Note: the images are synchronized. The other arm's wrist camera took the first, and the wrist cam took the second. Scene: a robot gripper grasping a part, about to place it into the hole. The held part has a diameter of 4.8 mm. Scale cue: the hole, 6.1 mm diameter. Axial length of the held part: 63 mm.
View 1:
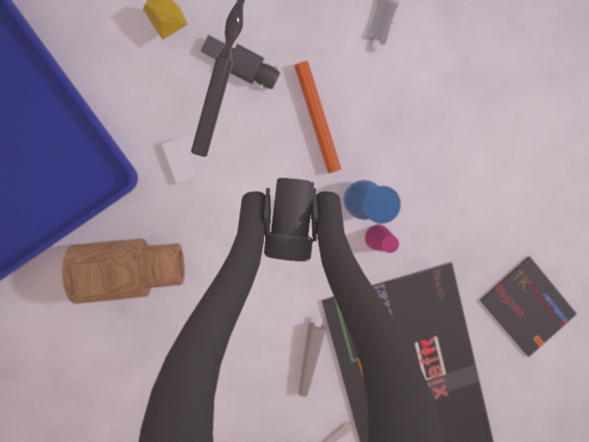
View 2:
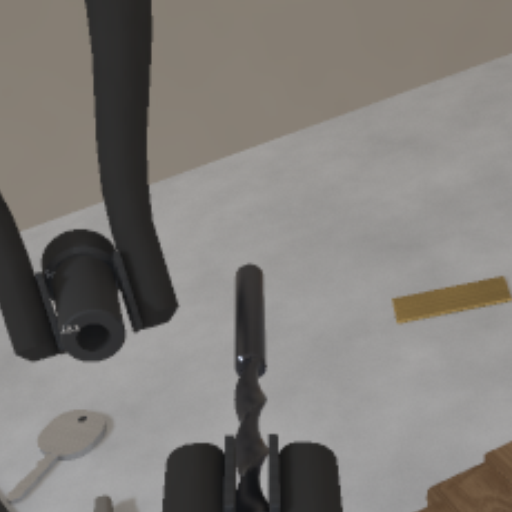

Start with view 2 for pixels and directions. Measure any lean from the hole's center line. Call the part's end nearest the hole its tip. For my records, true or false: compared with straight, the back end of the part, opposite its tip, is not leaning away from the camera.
True
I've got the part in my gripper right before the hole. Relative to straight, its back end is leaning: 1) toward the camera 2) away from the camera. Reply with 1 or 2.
1
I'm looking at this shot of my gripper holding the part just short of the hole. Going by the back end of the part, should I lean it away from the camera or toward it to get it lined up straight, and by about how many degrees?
Away from the camera, 7.9°
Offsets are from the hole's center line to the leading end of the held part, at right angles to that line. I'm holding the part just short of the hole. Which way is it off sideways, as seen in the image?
Right.
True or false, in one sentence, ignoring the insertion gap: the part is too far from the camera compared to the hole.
False, it is not too far from the camera.
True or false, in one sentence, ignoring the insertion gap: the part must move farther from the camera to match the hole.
True, it must move farther from the camera.
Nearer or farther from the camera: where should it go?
farther
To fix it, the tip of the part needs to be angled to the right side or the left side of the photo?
It needs to be angled to the left side.
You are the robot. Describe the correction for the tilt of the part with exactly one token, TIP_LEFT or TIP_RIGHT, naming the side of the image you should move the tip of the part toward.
TIP_LEFT
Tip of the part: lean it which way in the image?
Left
